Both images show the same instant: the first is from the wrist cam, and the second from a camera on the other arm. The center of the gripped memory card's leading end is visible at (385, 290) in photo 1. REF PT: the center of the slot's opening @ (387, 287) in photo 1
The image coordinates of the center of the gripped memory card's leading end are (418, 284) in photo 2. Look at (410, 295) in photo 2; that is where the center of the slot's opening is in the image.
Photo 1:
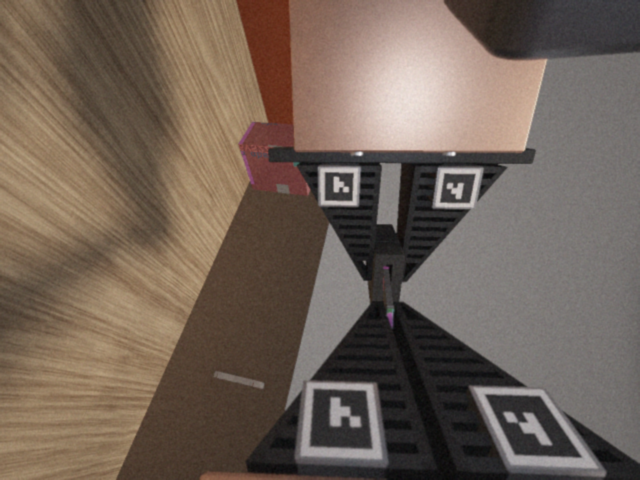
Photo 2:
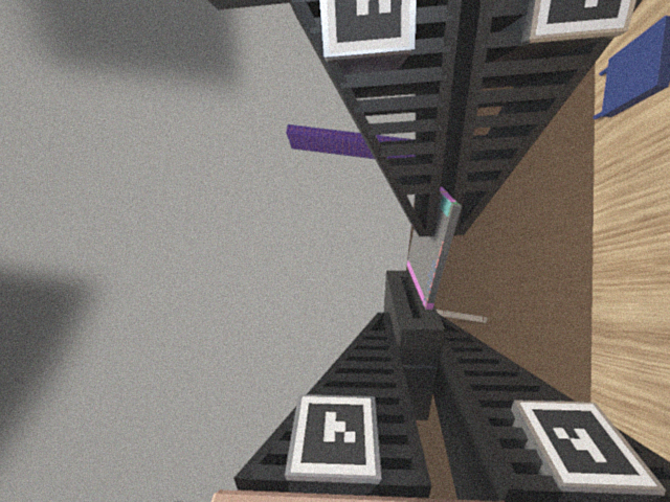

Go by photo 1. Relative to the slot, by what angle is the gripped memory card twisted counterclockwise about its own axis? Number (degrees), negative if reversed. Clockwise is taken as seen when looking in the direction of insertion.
3
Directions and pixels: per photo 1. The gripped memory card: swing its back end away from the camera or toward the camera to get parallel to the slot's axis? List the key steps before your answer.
Leading end at (385, 290)
10 mm back along its center line: (386, 302)
If it were straight, that would be at (388, 304)
The difference has a component of 1.9 px toward the camera
At about 1.97 px/mm, that's 1.9 / 1.97 = 1.0 mm
Its back end leans asin(1.0 / 10) = 6° that way, so its leading end points away from the camera
Answer: Away
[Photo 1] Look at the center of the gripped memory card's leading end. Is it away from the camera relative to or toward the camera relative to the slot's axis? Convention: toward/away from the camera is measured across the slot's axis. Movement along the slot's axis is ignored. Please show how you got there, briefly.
Photo 1: leading end at (385, 290), slot at (387, 287)
Photo 2: leading end at (418, 284), slot at (410, 295)
Let g be the gap along the axis, d the offset away from photo 1's camera, and s the offset to the right in photo 1
s ≈ -1.0 mm
In photo 1 it looks 1.2 mm out along the axis: 0.56 g + 0.83 d + 0.01 s = 1.2
In photo 2 it looks 3.7 mm out along the axis: 0.84 g + 0.48 d - 0.26 s = 3.7
Solving: g = 5.3 mm, d = -2.1 mm
Answer: Toward
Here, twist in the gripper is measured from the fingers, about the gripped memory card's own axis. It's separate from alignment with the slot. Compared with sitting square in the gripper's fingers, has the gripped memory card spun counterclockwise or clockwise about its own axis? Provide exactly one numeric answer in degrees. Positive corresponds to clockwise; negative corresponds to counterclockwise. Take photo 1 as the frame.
-3
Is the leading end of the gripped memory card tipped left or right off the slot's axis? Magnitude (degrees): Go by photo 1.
Right, 3°
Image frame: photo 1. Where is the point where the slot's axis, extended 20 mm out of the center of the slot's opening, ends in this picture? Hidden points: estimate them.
(393, 315)
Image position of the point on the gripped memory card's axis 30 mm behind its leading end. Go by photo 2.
(439, 196)
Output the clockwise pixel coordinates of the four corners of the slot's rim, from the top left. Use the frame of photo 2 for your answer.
(400, 276), (408, 276), (423, 318), (413, 318)
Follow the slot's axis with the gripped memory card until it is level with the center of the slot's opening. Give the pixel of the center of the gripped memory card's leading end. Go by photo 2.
(416, 298)
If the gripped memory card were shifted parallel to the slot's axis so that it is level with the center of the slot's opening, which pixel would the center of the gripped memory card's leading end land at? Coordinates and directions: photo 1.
(384, 284)
